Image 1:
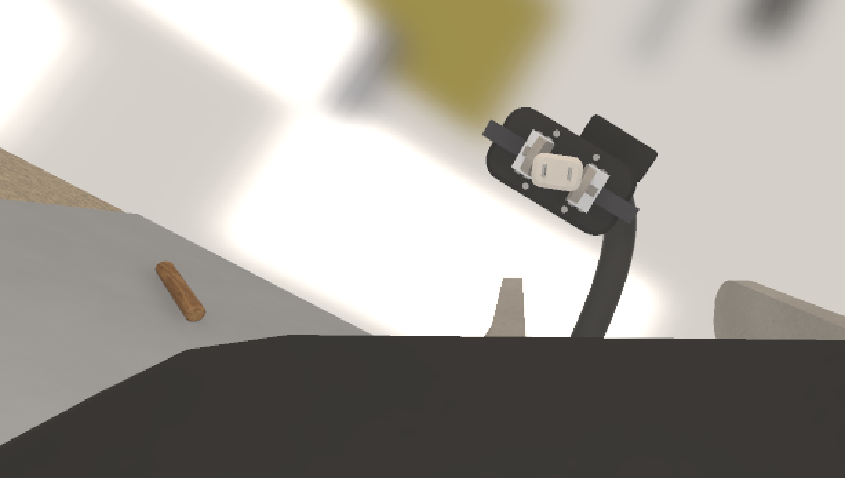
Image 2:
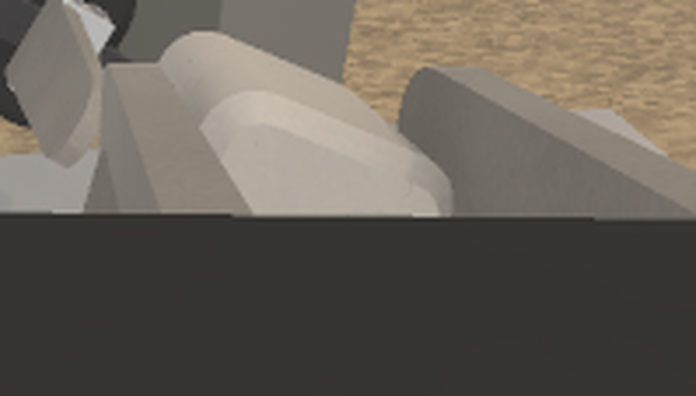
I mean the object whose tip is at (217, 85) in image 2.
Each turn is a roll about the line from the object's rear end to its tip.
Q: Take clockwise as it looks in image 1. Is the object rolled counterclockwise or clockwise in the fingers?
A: counterclockwise
